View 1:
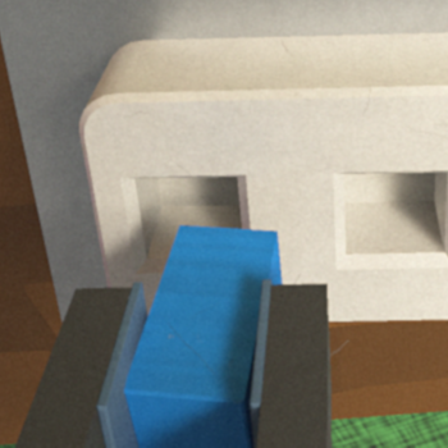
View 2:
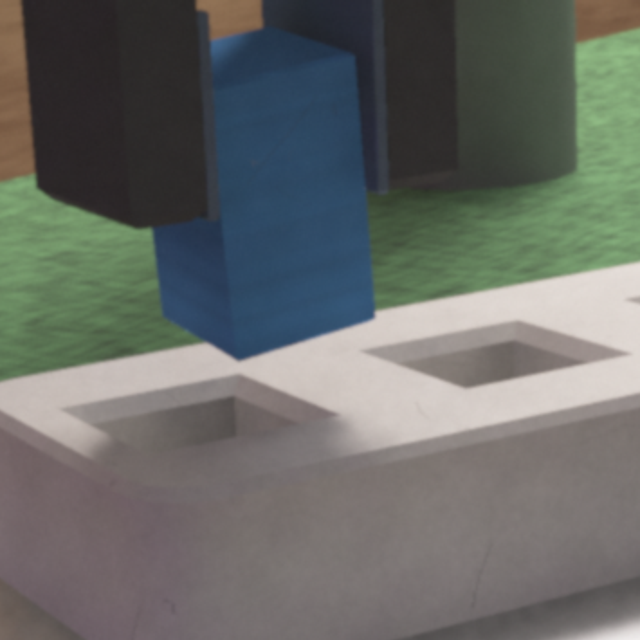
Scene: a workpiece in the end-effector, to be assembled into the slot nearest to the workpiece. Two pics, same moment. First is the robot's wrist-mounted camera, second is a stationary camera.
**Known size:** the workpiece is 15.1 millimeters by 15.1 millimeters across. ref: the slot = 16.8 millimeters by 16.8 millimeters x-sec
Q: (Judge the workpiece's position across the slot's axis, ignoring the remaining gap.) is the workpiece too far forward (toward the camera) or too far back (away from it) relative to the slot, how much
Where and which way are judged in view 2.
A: too far back, 3.6 mm
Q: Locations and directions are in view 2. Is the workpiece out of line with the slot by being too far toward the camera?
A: No
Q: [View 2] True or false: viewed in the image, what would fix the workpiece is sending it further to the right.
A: False
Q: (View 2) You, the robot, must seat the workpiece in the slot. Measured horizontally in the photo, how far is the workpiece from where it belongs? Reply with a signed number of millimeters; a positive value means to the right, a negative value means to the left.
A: +7.4 mm
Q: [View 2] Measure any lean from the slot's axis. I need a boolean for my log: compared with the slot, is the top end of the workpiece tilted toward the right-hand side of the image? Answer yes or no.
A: no
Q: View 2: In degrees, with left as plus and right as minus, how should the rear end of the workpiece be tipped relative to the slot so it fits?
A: -3°
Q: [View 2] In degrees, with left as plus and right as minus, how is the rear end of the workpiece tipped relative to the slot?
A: +3°
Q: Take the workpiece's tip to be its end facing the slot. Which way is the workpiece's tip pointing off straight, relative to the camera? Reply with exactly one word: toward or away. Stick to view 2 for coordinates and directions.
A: away
